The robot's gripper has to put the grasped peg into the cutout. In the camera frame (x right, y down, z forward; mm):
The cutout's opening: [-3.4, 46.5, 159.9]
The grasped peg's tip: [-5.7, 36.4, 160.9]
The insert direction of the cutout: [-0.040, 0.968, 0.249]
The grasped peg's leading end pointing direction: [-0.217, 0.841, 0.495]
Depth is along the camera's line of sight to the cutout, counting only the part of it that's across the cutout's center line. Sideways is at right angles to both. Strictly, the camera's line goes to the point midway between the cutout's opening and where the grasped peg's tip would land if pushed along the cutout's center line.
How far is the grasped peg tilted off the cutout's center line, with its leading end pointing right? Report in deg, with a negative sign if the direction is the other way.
-10

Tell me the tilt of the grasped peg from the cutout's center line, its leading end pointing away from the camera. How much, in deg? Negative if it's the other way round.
16

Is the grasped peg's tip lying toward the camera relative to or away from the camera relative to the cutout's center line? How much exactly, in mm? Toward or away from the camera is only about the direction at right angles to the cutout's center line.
Away, 3.5 mm

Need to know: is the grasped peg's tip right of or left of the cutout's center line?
Left
